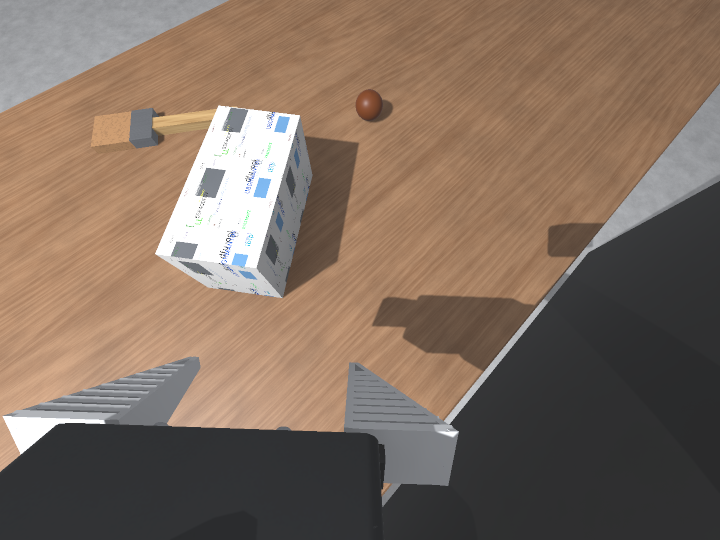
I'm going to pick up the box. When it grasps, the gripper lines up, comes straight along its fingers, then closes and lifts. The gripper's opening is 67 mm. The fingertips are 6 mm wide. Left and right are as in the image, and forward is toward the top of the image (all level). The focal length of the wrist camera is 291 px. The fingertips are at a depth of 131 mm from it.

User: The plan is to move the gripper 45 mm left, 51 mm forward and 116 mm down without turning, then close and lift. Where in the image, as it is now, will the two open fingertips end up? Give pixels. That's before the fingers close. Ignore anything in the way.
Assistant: (225, 308) and (301, 311)

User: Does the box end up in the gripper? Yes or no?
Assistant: No
